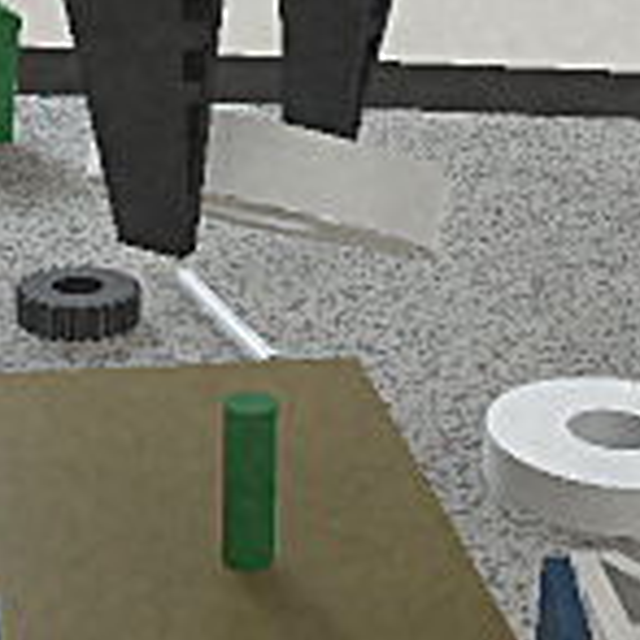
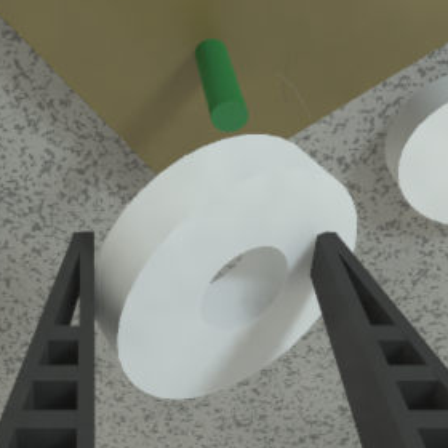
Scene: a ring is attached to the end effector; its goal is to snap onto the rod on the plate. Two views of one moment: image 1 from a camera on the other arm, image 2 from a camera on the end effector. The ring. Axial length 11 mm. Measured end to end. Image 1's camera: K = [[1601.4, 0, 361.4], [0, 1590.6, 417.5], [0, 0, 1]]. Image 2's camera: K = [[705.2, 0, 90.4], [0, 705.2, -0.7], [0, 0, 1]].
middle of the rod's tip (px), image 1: (250, 401)
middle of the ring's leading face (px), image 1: (261, 219)
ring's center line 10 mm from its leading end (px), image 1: (276, 151)
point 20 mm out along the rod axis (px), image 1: (253, 286)
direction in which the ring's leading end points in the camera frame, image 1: [-0.21, 0.98, 0.04]
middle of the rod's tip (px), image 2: (229, 116)
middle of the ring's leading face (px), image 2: (211, 248)
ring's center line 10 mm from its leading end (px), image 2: (242, 285)
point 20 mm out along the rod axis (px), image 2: (246, 173)
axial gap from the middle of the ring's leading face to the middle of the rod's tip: 34.6 mm
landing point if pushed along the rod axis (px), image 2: (189, 138)
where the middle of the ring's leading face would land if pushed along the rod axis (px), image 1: (256, 431)
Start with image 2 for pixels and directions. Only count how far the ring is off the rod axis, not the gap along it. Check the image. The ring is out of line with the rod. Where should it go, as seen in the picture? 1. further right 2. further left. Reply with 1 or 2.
1
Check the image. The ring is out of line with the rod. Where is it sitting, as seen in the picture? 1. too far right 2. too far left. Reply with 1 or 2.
2
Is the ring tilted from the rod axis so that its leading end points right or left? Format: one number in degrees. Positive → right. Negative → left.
-24.0
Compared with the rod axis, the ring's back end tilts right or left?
right
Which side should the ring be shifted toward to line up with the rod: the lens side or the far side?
the lens side
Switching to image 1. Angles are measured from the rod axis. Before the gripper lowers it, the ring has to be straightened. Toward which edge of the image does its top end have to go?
Left
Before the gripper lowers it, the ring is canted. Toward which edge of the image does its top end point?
Right
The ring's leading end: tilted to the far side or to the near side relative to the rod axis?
near side
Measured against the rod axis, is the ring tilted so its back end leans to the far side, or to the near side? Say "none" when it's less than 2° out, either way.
far side
